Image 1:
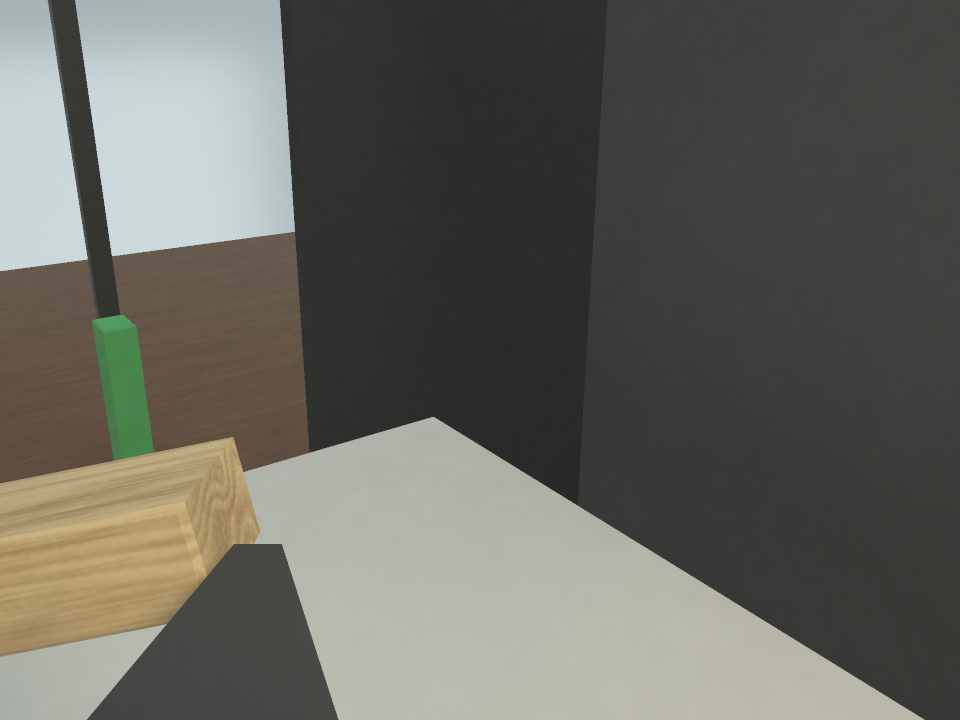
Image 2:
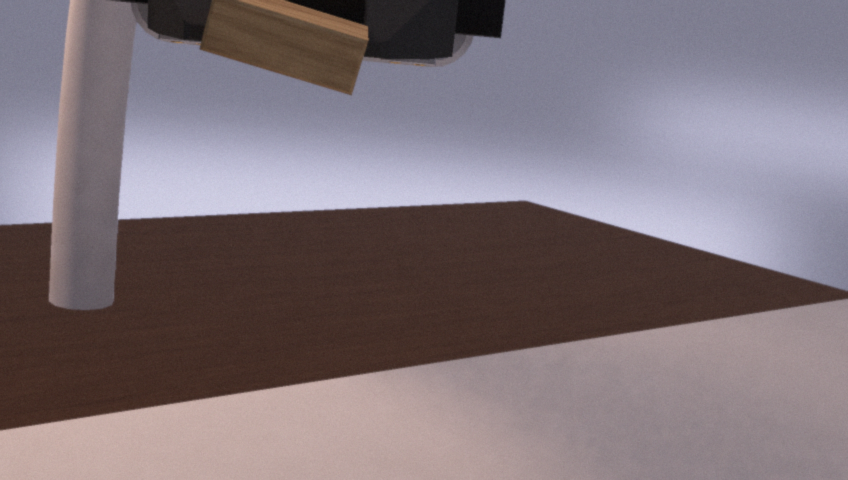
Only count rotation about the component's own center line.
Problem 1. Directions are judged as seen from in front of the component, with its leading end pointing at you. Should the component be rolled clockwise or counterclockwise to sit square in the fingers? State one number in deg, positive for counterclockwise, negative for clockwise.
12
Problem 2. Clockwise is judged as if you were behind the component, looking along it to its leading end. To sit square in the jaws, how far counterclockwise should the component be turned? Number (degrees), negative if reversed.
-12
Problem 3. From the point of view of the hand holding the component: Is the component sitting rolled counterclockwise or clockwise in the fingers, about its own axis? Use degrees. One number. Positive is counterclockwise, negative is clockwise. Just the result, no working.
12
